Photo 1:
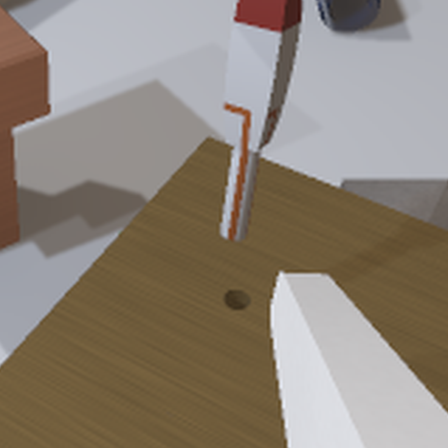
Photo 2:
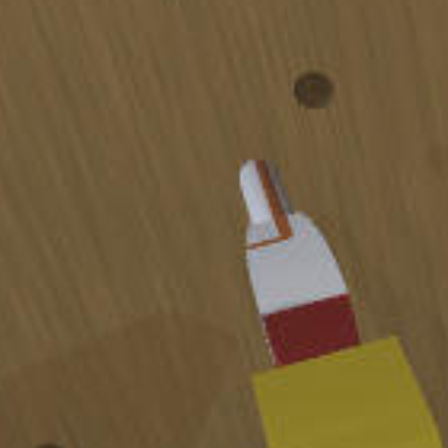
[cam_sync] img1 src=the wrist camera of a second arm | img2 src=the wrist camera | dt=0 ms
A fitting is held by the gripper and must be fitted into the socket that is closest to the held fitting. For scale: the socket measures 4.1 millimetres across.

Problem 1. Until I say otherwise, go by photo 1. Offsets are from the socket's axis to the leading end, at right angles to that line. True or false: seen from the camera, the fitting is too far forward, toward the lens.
True
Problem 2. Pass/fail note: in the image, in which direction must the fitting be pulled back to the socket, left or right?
Right
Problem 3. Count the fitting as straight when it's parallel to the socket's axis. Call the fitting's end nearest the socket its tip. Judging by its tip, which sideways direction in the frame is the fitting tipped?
Left
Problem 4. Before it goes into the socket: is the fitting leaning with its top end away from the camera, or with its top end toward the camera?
away
